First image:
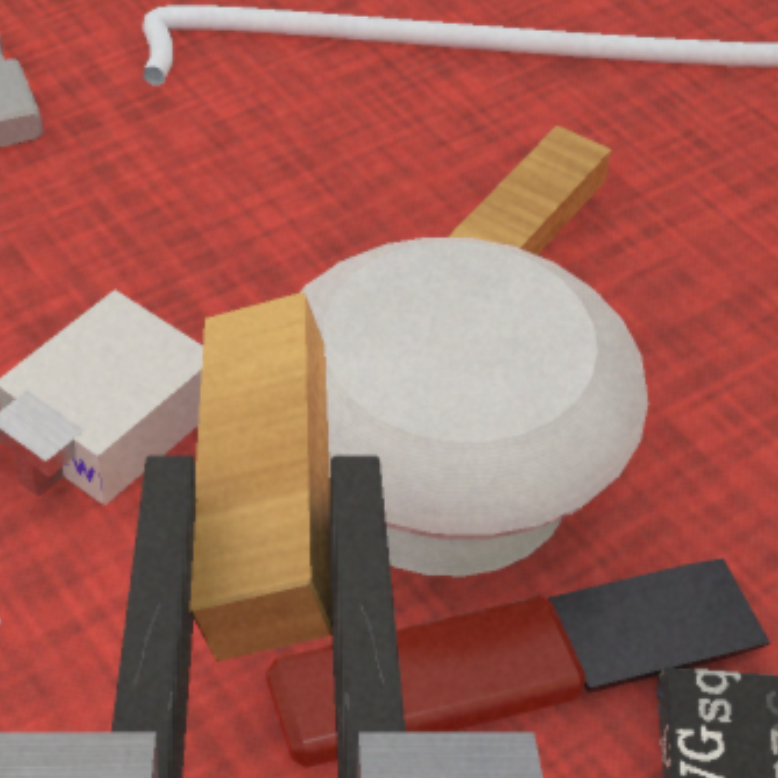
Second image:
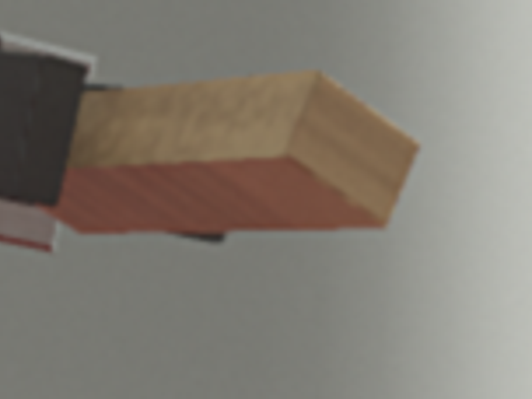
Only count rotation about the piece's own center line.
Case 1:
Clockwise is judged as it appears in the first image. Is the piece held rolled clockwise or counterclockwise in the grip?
Counterclockwise

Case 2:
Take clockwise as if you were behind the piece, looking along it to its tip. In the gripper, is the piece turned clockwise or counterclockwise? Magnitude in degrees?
Counterclockwise, 18°

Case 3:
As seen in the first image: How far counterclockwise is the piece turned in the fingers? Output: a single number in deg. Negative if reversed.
18
